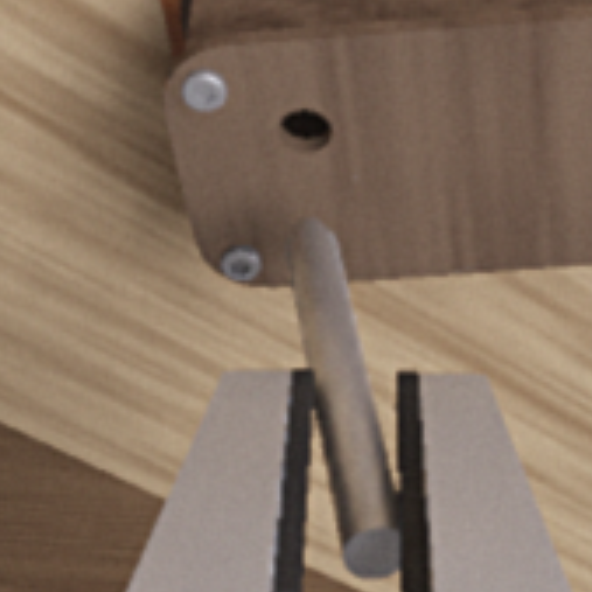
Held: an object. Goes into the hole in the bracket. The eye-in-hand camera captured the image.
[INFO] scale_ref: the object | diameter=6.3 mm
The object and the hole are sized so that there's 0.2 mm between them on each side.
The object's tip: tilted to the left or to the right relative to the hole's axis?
Left

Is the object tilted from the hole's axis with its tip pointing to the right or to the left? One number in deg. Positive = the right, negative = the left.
-8

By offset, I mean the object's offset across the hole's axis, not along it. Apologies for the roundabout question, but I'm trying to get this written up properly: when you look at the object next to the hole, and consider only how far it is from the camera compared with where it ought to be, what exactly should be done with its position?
Move it closer to the camera

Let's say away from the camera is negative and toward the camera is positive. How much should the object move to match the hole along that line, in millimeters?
+8.2 mm

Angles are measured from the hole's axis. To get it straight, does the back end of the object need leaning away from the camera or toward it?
Away from the camera

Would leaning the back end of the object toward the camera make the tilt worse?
Yes

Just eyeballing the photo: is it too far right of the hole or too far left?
It's too far right.

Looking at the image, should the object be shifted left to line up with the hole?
Yes
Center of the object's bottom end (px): [307, 231]
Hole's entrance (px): [305, 131]
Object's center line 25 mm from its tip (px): [332, 346]
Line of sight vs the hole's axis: 37°
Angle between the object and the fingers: 11°
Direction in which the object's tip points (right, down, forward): [-0.17, -0.54, 0.82]
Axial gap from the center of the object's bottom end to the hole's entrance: 9.3 mm
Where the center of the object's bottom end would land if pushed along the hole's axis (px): [310, 183]
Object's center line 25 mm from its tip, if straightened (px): [300, 379]
